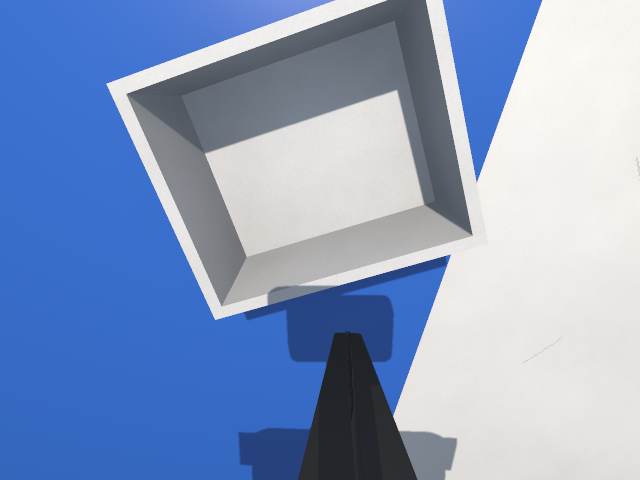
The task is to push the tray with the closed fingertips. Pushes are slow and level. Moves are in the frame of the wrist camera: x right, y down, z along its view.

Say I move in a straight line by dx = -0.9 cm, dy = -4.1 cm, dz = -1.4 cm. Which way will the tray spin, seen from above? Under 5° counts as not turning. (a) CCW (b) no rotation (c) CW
b
